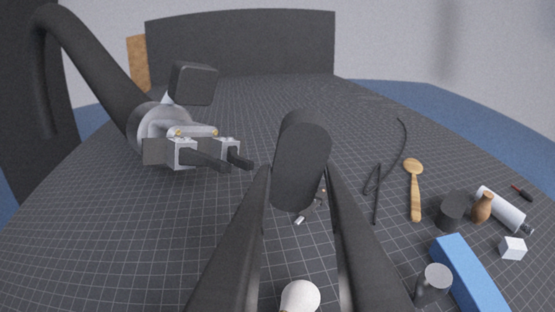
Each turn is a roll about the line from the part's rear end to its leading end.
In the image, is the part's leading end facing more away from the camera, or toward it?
away

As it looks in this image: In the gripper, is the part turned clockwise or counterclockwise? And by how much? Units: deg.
clockwise, 14°

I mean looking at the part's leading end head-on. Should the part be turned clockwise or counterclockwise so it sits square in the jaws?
clockwise
